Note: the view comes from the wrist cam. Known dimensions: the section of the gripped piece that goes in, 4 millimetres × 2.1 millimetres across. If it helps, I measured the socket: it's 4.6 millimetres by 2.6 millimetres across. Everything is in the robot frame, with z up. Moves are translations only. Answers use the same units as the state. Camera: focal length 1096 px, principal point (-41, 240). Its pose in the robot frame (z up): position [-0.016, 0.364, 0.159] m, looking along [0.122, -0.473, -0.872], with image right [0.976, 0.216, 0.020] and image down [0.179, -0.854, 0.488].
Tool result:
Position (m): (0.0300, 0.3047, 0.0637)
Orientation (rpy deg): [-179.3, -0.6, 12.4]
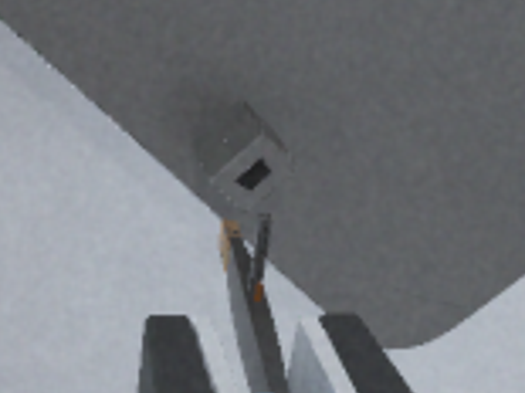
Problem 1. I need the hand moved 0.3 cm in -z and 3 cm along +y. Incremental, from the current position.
(0.0000, 0.0300, -0.0030)

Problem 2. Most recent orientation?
[-179.3, -0.6, 12.4]
